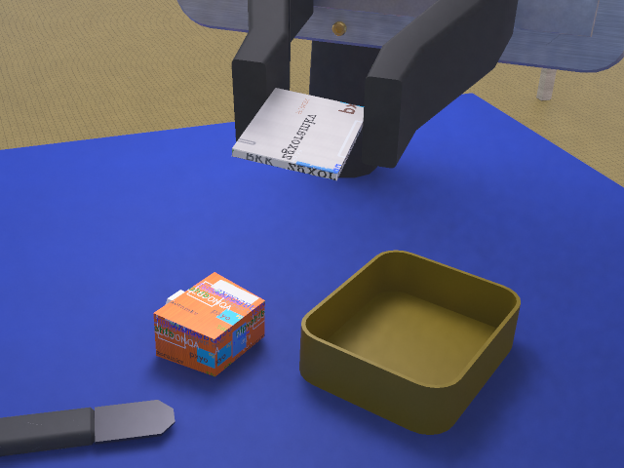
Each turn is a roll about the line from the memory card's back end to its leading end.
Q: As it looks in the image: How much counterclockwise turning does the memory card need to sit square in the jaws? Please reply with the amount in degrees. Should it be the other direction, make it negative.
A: 5
